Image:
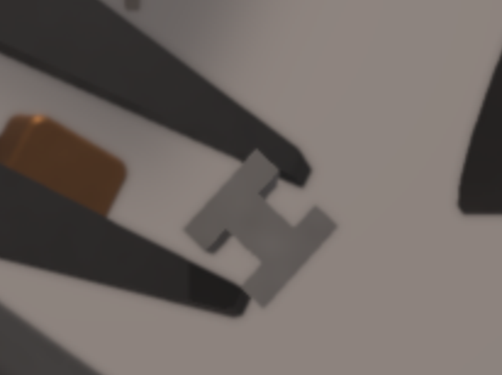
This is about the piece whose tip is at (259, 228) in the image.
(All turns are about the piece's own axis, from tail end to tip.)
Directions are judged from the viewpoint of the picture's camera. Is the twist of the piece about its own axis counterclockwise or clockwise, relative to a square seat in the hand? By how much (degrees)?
16.5° clockwise
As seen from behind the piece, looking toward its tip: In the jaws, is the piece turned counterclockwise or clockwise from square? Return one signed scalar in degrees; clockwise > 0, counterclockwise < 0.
-16.5
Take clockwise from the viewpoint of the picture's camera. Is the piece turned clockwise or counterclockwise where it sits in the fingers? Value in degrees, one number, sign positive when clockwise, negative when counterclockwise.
16.5
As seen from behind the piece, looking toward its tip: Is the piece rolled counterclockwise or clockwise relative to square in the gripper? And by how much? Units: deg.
16.5° counterclockwise
